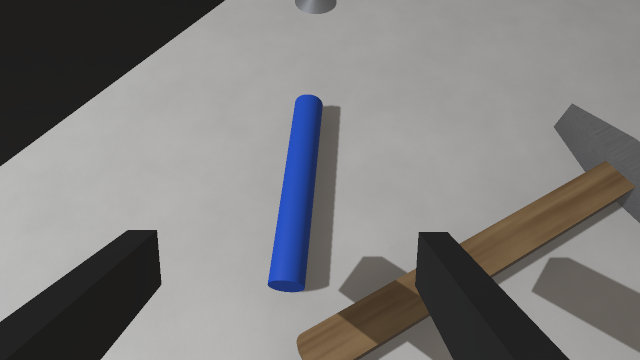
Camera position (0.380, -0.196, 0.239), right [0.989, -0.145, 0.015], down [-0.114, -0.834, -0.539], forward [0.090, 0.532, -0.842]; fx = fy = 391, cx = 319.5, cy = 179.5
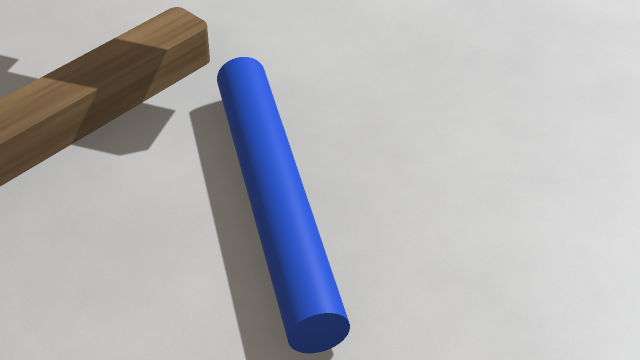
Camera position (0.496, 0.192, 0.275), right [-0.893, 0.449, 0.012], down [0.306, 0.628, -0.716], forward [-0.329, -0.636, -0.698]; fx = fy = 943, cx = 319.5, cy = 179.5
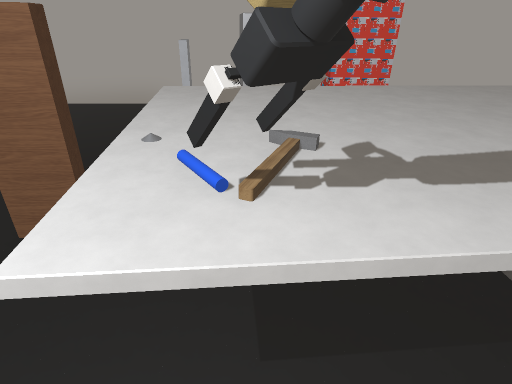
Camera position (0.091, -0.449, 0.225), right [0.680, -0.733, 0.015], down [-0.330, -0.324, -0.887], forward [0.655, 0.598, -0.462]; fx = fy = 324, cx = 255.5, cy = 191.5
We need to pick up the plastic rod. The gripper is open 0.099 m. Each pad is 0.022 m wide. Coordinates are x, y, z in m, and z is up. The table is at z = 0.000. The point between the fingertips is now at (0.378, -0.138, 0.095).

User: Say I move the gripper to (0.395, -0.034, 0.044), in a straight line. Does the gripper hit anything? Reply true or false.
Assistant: false

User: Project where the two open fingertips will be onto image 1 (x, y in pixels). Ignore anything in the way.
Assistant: (224, 131) and (378, 132)

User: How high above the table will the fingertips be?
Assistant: 0.044 m

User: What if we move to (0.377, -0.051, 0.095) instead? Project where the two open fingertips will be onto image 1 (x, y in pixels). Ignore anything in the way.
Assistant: (170, 94) and (366, 96)

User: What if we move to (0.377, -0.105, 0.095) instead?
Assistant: (164, 184) and (393, 186)

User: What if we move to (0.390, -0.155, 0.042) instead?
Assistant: (220, 326) and (425, 327)

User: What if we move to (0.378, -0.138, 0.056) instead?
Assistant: (187, 287) and (397, 288)

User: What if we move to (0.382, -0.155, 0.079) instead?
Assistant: (180, 308) and (427, 309)

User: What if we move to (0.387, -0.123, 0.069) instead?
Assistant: (201, 244) and (414, 245)

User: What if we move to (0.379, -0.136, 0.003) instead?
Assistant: (213, 311) and (381, 312)

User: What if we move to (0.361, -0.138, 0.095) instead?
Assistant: (114, 262) and (372, 264)
